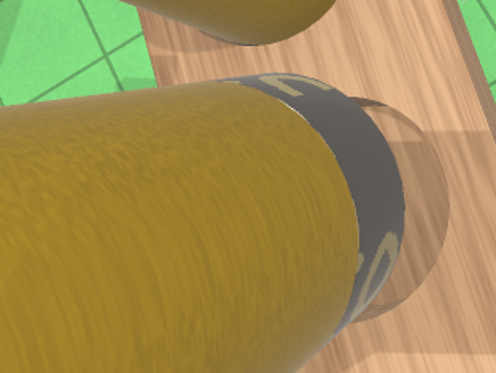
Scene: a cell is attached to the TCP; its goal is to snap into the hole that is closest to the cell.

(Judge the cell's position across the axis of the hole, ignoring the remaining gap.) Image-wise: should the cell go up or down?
Down
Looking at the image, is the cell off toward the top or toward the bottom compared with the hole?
It's off toward the top of the image.
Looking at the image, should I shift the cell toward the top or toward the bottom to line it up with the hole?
Shift it toward the bottom of the image.
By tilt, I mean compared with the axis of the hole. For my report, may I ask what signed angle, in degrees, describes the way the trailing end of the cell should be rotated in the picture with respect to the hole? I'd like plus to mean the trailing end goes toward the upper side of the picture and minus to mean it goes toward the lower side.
+10°
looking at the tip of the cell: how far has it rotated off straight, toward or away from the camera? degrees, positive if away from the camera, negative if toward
-7°
